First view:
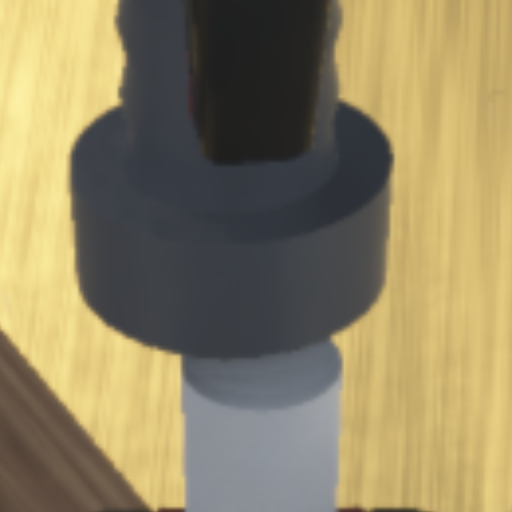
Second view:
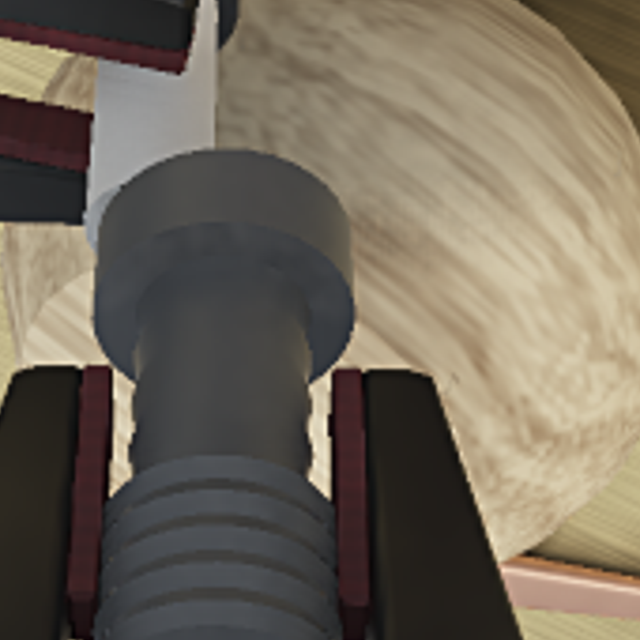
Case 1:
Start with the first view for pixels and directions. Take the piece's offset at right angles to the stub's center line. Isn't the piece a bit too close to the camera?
No

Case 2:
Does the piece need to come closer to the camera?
Yes.

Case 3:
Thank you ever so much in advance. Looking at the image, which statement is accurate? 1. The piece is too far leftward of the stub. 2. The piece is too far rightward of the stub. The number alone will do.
1

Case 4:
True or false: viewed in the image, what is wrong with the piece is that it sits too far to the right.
False
